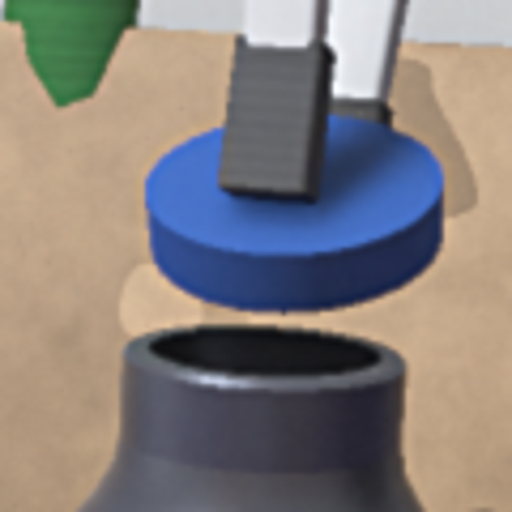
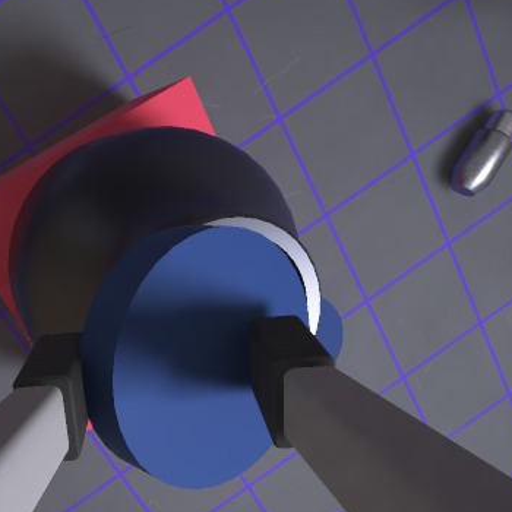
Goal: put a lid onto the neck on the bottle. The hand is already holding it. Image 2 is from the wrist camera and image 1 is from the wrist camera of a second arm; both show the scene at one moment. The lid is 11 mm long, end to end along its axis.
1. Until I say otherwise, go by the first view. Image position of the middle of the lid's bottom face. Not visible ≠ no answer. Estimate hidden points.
[297, 238]
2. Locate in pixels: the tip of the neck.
[265, 351]
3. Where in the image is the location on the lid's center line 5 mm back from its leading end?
[295, 213]
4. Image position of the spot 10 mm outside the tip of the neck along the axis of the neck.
[268, 292]
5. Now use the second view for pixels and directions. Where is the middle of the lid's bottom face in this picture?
[183, 351]
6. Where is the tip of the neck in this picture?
[231, 316]
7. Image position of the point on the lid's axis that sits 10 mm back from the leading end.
[216, 360]
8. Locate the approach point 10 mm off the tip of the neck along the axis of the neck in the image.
[249, 326]
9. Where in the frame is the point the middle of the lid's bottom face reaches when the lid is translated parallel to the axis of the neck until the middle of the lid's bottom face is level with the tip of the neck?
[159, 332]
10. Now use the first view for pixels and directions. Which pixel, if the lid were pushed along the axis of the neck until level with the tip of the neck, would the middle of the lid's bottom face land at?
[292, 332]
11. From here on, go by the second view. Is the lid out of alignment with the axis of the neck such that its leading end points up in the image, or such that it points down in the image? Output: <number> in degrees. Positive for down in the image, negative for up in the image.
3
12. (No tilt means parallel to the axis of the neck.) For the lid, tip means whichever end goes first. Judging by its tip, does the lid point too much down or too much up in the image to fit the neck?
down
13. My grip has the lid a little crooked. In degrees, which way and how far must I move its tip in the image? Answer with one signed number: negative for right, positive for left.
-21°
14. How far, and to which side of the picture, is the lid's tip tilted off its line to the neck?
21° to the left
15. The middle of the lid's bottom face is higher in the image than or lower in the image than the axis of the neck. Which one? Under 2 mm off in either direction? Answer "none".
lower
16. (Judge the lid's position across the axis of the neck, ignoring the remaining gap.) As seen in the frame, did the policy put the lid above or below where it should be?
Below
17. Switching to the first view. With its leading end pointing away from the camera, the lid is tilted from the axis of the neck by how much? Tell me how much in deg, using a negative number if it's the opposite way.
21
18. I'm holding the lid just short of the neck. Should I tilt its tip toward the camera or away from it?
Toward the camera.
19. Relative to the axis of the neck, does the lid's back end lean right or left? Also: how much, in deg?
left, 5 degrees
